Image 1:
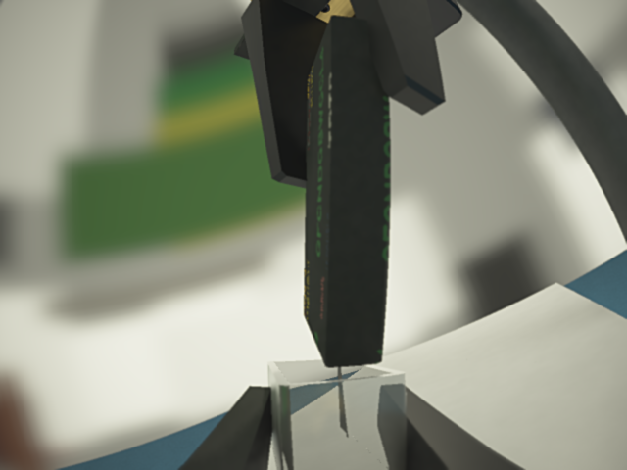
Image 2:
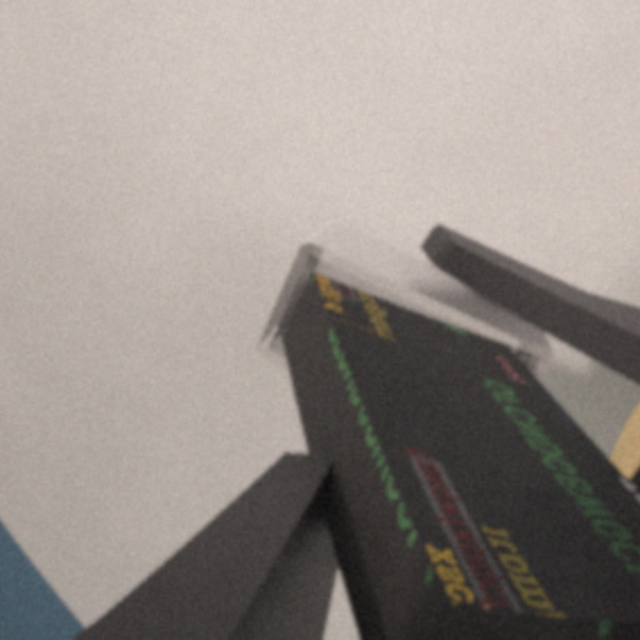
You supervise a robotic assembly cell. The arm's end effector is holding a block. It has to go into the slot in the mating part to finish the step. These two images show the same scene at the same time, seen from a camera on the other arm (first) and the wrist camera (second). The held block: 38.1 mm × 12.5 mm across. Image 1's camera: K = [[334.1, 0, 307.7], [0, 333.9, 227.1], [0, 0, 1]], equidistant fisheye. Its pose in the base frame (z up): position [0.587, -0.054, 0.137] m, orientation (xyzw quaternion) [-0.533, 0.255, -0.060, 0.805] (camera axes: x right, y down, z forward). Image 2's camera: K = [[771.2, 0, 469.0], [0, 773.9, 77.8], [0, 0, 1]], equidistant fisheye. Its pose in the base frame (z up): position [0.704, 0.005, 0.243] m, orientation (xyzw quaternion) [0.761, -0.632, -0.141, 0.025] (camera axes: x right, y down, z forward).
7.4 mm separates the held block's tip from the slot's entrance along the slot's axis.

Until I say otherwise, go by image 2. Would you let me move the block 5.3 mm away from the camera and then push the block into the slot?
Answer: Not yet. Tilt the block's rear end 20° left and 3° toward the camera, pivoting on its tip. Then make that move, and guide it straight in.

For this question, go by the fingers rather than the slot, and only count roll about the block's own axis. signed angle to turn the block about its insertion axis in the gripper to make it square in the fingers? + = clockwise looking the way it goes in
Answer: -27°

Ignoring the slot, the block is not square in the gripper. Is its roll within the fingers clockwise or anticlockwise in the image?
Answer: Clockwise

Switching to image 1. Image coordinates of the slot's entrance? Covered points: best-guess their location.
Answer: (319, 367)

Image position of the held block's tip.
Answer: (335, 337)

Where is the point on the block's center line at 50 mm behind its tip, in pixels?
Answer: (340, 145)

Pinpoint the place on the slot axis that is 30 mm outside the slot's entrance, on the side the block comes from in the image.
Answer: (314, 253)

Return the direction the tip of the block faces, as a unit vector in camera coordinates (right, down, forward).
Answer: [-0.02, 1.00, 0.03]

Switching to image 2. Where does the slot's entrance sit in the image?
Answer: (402, 356)

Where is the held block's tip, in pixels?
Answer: (397, 339)

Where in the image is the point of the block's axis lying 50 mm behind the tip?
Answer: (498, 514)

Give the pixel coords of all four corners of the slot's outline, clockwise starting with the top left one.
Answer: (309, 253), (541, 357), (493, 449), (267, 349)

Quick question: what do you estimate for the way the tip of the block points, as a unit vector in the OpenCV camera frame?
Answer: [-0.31, -0.11, 0.94]

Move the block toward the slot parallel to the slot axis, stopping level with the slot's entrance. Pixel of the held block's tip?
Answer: (401, 327)

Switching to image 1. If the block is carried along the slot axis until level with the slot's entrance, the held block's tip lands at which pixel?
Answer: (336, 365)

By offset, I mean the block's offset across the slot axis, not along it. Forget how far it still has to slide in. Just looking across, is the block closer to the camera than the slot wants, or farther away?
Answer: farther away

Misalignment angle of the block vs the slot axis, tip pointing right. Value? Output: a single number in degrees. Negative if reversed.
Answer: -5

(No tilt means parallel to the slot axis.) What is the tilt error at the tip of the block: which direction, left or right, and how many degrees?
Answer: Left, 5°

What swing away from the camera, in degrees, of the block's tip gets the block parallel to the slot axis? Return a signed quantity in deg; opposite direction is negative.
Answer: -19
